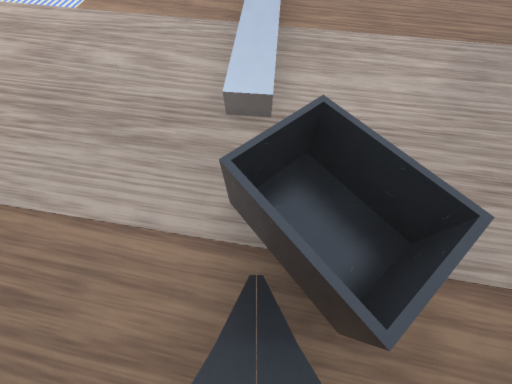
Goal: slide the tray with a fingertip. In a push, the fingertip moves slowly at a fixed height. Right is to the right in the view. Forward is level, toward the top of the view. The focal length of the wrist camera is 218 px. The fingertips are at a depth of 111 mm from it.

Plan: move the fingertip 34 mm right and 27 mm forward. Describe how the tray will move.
It slides along with almost no turn.

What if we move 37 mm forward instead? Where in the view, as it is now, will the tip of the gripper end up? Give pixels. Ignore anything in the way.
[256, 210]

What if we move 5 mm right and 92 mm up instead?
[293, 199]

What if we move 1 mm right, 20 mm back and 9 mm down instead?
[257, 321]
